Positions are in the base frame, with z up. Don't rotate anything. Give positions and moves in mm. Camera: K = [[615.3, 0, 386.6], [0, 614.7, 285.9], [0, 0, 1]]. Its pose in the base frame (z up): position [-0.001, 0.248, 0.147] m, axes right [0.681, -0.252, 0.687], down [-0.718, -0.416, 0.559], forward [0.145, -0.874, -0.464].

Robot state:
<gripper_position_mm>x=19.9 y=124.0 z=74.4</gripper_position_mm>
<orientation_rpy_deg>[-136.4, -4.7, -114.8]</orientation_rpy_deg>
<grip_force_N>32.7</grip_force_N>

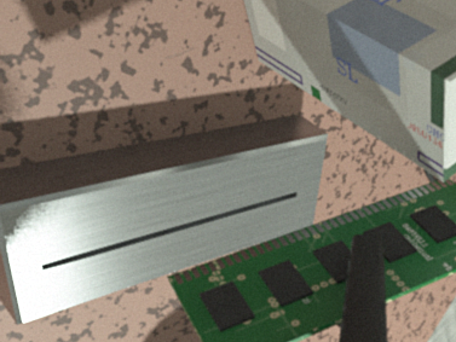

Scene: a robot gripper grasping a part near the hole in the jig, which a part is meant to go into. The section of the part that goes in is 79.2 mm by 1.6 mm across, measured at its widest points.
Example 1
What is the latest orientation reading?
[-136.4, -4.7, -114.8]

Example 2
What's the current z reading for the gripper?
74.4

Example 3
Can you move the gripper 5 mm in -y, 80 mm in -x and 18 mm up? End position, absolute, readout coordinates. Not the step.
x=-60.1 y=119.0 z=92.4

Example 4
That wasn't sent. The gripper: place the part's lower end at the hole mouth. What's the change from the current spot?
x=-23.6 y=-7.1 z=-38.2
